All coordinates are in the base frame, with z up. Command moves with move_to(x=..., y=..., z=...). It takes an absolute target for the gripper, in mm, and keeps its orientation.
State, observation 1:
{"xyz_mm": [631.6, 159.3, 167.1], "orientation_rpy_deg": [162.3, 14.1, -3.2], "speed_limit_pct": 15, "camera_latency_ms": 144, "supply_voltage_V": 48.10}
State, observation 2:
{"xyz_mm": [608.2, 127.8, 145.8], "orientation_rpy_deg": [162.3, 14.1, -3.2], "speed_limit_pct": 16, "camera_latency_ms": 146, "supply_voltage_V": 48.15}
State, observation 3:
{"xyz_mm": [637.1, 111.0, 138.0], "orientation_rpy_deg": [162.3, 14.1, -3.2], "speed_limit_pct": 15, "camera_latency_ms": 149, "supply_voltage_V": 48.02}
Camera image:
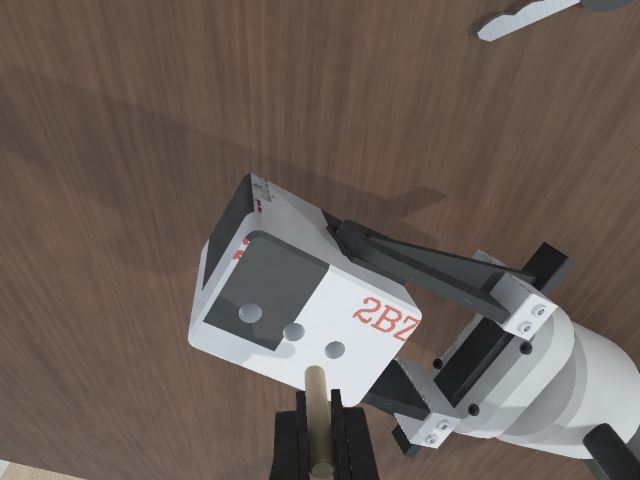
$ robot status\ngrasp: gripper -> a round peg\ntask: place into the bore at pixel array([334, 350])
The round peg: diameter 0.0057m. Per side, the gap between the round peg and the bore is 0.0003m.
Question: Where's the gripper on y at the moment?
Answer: 111.0
